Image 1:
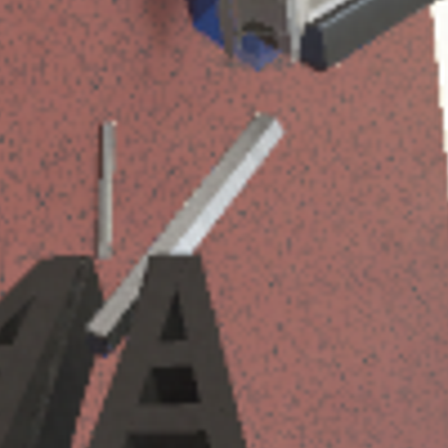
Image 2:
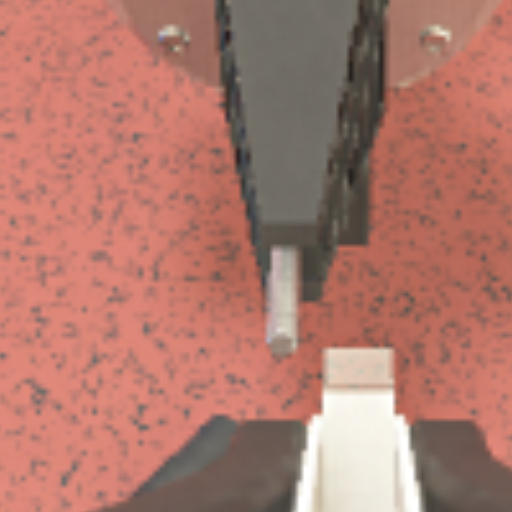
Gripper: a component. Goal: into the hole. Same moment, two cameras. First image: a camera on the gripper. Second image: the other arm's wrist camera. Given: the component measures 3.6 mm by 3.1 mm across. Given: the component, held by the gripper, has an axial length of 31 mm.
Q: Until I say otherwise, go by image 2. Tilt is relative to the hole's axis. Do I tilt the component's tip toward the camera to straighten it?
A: No.
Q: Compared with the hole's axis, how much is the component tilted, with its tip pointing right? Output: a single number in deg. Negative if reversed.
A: 1.1
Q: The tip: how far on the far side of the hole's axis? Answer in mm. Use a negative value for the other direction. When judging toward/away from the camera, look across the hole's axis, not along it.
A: -0.1
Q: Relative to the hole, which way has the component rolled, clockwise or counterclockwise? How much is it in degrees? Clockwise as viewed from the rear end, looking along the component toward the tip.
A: Unclear from this view: probably between 10.0 degrees counterclockwise and 44.0 degrees counterclockwise. I'd look again from closer, or from another side.
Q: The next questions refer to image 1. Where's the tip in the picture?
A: (268, 125)
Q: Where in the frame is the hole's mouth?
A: (256, 39)
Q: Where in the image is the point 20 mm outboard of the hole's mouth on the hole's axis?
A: (226, 170)
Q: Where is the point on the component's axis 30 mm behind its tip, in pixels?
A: (100, 338)
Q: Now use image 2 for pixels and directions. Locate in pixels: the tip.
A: (282, 345)
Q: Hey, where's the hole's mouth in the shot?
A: (358, 367)
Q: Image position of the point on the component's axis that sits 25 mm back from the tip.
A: (285, 254)
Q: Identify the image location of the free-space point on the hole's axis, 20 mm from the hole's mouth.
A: (358, 238)
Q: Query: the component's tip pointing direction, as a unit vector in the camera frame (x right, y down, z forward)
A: [0.03, 0.43, -0.90]
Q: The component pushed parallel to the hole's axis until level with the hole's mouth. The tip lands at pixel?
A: (281, 365)
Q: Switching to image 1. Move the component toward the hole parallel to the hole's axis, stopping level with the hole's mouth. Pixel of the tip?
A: (271, 107)
